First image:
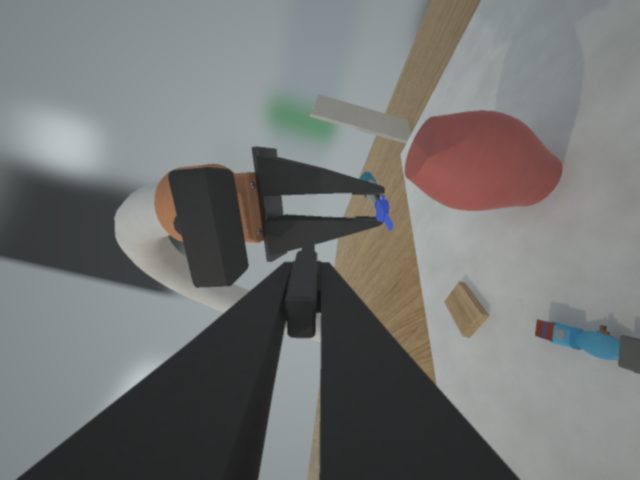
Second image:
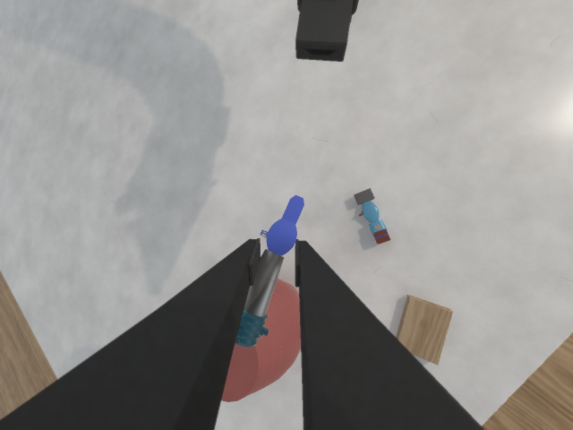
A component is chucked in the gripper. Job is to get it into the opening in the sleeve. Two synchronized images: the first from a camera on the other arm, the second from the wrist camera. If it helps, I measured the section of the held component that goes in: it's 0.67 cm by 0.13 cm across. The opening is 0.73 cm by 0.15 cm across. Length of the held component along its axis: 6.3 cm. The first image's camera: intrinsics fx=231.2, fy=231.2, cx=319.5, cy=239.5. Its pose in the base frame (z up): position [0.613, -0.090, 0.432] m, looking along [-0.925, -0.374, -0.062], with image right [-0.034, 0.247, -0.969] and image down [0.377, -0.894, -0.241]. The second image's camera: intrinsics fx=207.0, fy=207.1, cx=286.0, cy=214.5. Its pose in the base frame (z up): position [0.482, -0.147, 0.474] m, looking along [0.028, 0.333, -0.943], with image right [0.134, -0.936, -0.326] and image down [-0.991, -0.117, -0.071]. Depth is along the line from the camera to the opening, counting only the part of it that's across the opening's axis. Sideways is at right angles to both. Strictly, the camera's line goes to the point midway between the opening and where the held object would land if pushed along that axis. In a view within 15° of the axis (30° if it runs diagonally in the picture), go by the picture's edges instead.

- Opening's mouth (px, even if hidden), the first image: [309, 252]
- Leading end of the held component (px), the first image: [392, 227]
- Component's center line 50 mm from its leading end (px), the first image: [369, 188]
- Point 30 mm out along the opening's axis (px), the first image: [311, 229]
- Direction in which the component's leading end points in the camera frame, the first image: [0.07, 0.61, -0.79]
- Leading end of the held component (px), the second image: [299, 196]
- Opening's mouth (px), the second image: [319, 53]
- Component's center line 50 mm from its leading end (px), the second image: [251, 306]
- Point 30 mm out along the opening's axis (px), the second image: [302, 180]
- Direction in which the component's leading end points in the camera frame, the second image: [0.40, -0.91, 0.11]
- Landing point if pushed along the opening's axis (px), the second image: [308, 136]
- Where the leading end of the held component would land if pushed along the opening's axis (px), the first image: [409, 249]
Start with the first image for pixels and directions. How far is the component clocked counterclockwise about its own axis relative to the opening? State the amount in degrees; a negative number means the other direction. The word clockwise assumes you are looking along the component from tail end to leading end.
-4
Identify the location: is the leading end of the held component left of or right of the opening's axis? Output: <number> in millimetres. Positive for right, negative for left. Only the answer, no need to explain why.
42
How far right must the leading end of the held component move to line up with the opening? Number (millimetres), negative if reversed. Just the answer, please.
-42
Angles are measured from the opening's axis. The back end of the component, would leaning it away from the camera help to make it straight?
Yes
